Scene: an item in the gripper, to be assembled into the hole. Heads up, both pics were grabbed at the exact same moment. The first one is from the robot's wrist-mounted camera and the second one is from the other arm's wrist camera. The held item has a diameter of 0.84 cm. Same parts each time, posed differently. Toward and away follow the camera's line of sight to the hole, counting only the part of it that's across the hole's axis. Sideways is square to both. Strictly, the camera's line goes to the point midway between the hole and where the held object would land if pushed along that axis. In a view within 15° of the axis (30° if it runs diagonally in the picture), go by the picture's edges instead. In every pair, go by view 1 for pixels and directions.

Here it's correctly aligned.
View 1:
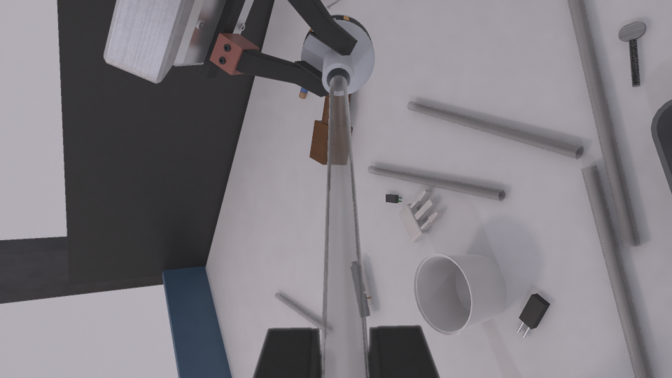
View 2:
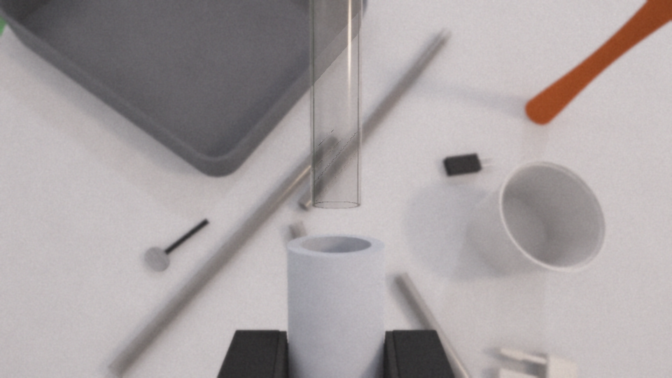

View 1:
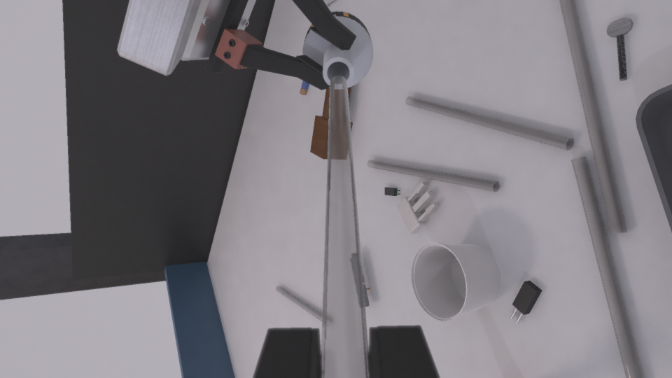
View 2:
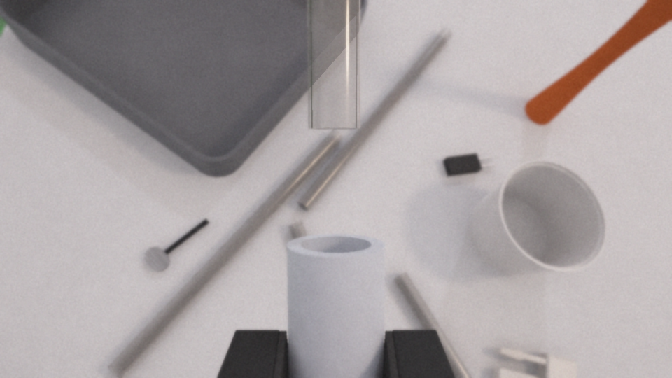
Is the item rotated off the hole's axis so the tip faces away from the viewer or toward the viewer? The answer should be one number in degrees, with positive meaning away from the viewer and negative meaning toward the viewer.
0.2
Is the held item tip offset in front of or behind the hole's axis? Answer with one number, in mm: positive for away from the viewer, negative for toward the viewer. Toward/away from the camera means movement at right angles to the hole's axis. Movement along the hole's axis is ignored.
0
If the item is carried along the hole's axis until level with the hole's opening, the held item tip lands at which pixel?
(338, 72)

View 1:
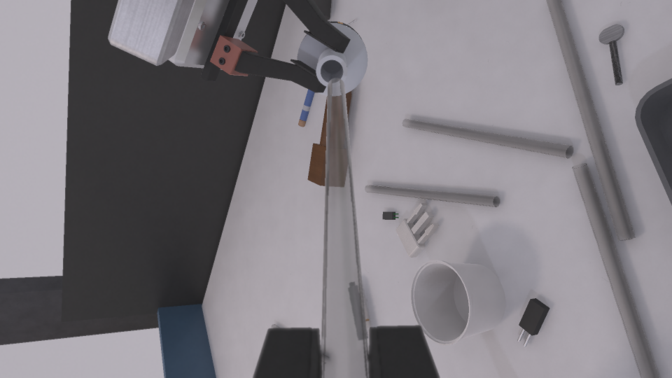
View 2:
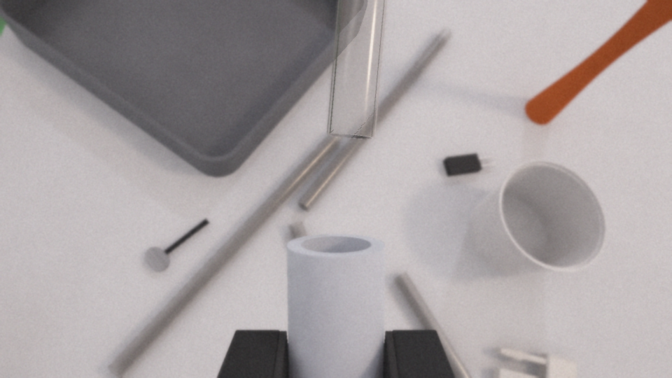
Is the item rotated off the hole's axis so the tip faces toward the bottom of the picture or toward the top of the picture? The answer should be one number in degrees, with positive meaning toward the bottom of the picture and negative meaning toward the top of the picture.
-6.1
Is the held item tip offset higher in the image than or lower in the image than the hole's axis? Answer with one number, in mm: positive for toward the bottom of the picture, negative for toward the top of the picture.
4
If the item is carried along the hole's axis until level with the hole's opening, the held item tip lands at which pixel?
(336, 79)

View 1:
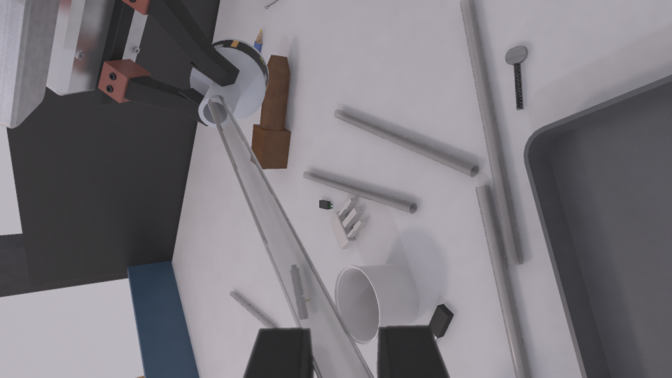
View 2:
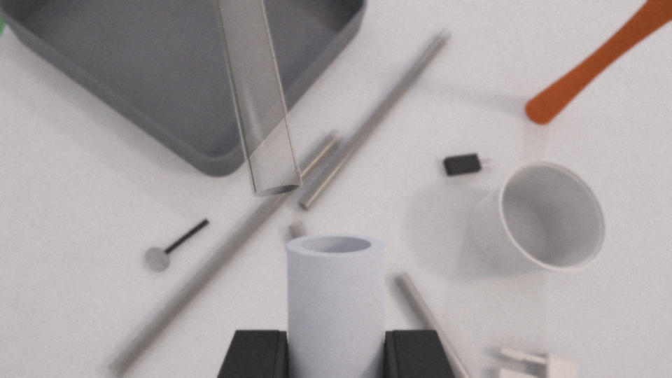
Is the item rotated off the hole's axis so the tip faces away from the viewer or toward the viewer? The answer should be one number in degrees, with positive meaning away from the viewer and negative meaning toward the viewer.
14.1
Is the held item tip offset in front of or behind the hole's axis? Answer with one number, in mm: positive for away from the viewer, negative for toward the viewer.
-10
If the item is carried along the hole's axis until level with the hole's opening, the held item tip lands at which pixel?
(220, 96)

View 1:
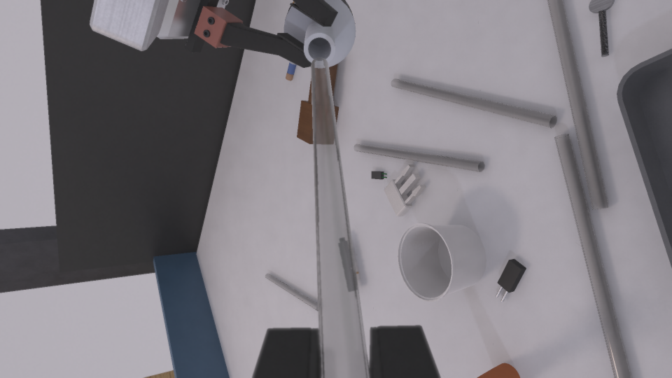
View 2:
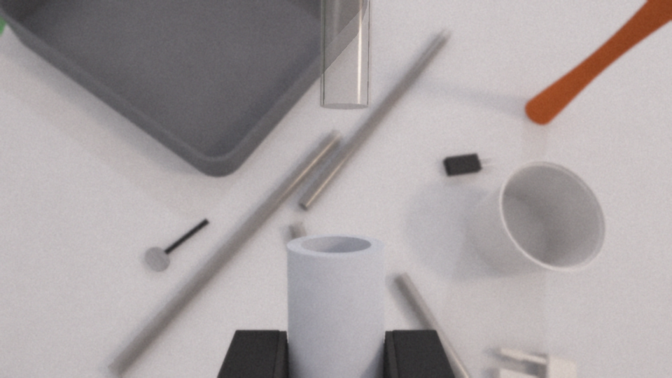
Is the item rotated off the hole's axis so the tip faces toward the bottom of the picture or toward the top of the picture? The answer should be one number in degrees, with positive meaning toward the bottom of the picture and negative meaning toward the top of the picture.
-1.8
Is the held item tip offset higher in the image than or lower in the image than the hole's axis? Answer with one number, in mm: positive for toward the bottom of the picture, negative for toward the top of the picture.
2
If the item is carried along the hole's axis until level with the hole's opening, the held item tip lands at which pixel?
(319, 53)

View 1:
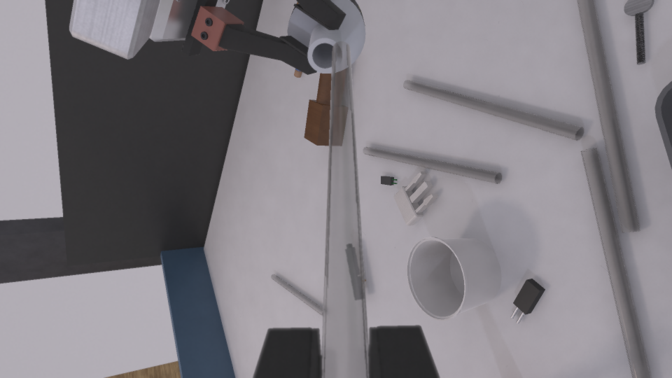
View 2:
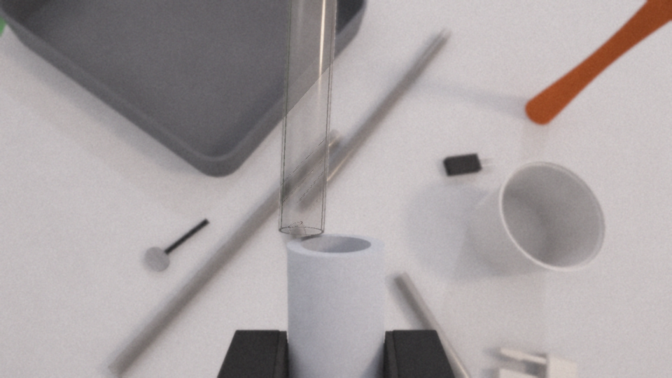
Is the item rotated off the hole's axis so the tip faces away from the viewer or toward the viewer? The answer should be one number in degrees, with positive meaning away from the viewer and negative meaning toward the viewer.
-3.4
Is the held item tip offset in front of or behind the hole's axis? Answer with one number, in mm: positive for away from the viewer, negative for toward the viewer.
-3
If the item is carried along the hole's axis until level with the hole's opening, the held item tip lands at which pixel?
(341, 49)
